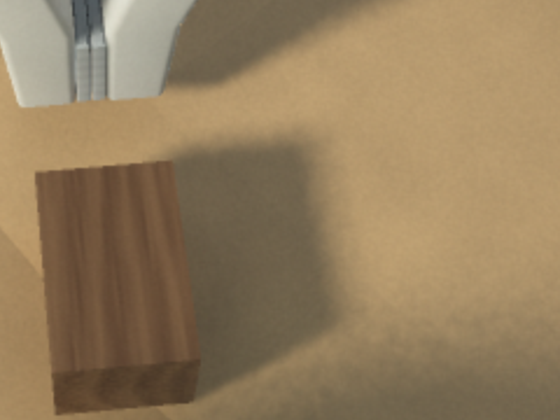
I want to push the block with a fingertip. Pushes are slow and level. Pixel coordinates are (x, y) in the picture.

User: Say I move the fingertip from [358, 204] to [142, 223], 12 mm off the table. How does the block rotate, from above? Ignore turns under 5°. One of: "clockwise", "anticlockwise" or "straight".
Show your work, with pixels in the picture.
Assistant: In the picture, it goes mostly left.
The center of mass is at [114, 287]. Projected to the push's height, it's at [114, 278].
The push's line passes above the center of mass.
Pushing left, above the center of mass, turns it counterclockwise.
Answer: anticlockwise
